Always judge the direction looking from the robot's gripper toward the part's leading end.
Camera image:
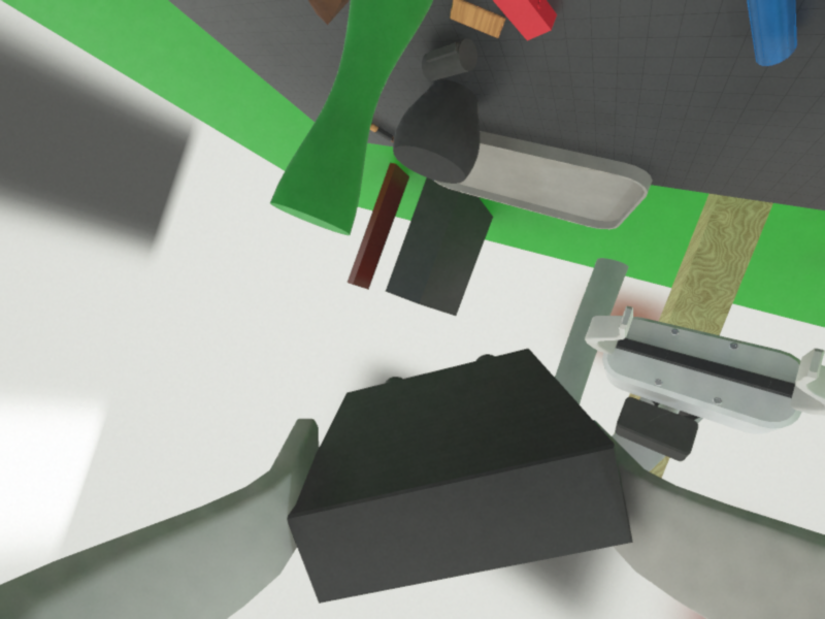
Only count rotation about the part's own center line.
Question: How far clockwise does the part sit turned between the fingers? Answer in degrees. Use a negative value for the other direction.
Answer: -17
